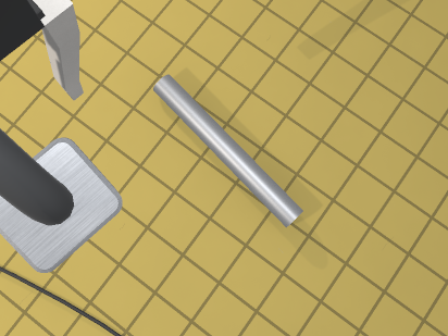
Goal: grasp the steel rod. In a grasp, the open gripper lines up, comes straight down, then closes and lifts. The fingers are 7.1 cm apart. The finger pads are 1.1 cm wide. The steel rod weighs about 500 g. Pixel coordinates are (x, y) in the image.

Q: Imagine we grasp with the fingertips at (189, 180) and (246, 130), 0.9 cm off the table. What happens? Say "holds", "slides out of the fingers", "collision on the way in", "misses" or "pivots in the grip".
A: holds
